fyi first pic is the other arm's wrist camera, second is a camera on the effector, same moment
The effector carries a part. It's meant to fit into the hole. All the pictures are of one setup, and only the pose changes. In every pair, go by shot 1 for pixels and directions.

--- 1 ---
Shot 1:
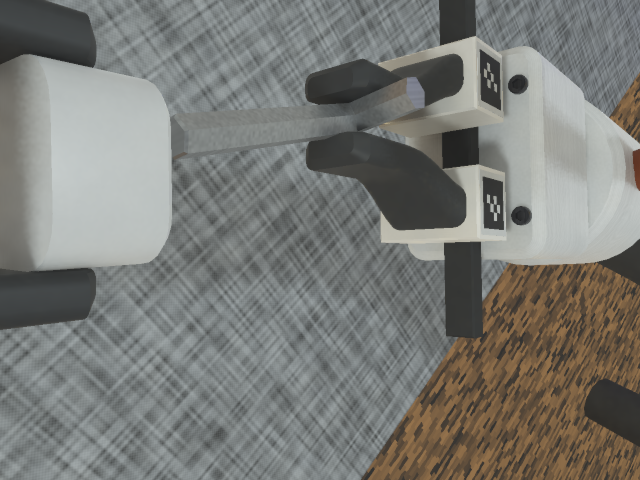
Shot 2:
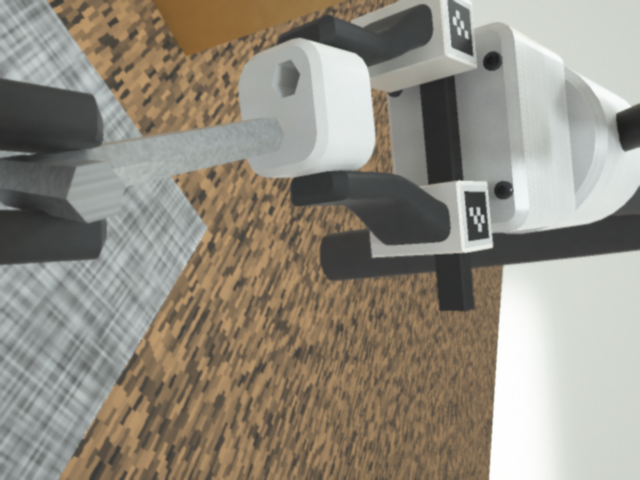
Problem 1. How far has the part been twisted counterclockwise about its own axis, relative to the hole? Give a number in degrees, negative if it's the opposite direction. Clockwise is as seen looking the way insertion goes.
-12
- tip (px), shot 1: [173, 137]
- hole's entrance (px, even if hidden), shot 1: [144, 209]

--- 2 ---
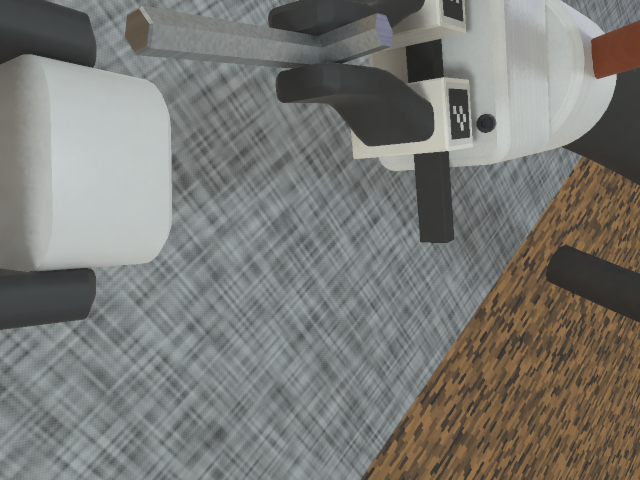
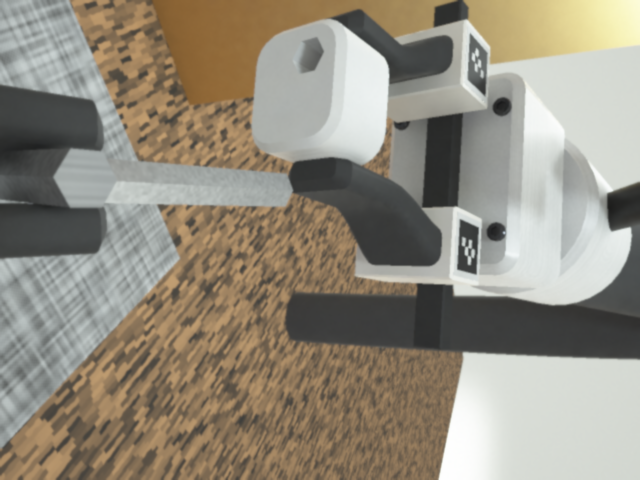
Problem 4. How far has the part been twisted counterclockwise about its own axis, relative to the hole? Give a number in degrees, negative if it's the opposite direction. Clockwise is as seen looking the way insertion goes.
-6
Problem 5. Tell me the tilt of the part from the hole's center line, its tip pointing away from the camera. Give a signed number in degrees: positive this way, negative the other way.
-5
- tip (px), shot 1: [136, 30]
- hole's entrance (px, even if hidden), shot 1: [144, 209]

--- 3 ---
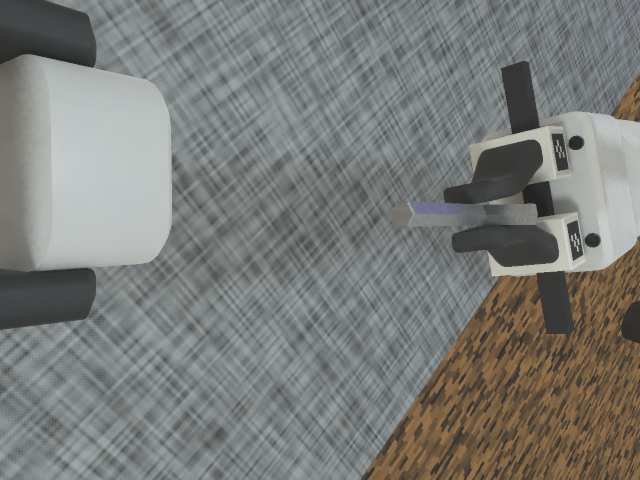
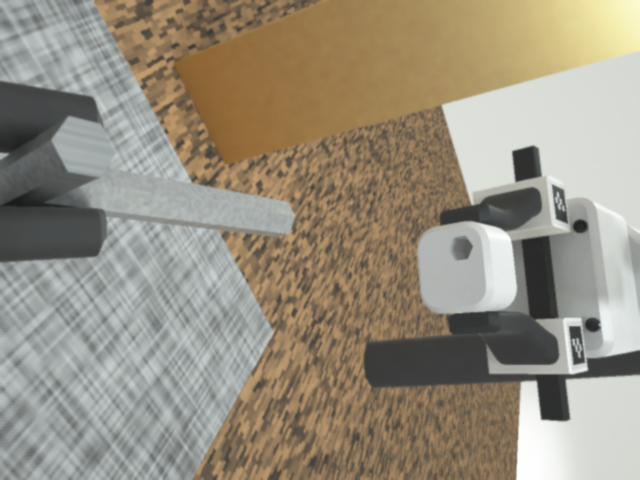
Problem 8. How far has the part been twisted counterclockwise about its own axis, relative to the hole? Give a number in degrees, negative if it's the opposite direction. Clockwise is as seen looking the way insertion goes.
0
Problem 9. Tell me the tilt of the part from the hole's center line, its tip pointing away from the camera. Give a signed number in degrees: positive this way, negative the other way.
0
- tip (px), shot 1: [401, 214]
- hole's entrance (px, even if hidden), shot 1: [144, 209]

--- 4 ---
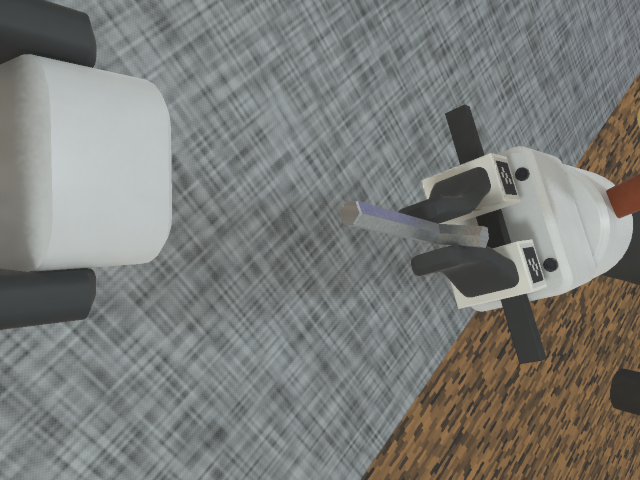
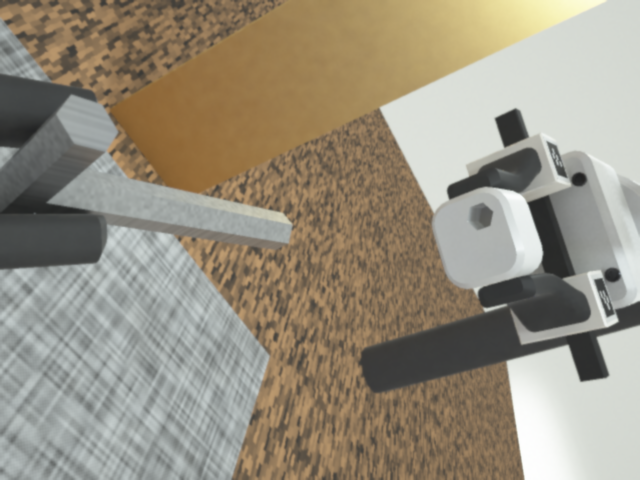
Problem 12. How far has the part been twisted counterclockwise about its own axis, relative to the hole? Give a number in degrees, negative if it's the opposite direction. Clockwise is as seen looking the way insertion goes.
3
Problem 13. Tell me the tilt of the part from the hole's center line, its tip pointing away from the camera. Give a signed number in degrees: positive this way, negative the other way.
0
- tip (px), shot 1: [349, 212]
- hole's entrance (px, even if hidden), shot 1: [144, 209]

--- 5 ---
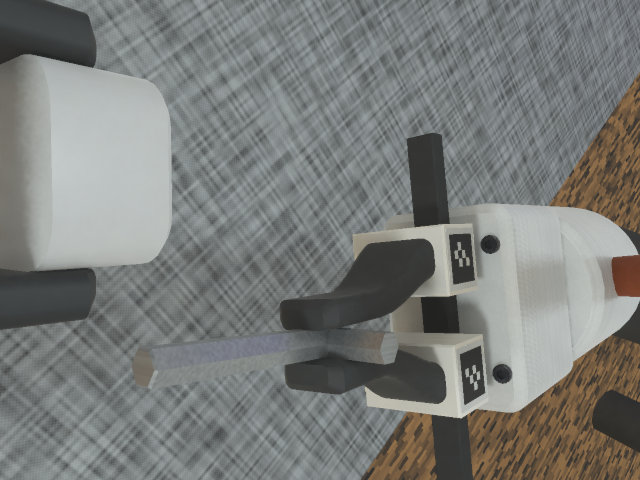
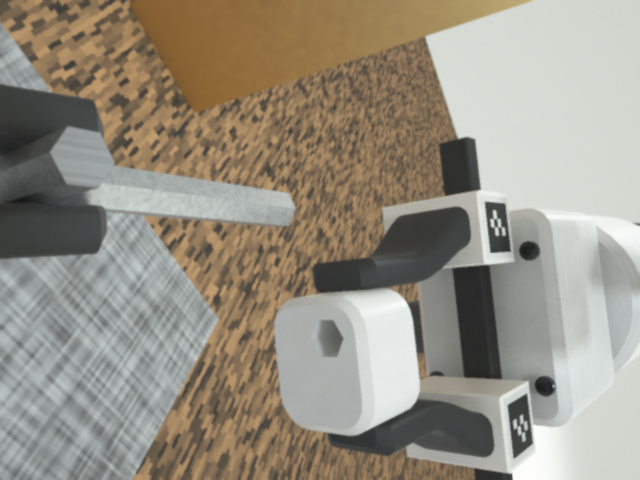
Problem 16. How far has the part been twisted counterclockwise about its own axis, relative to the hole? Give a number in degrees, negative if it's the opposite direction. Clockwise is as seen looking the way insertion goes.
-3
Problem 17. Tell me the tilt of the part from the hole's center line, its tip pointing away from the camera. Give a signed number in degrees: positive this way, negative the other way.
-1
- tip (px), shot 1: [142, 368]
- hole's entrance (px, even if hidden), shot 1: [144, 209]
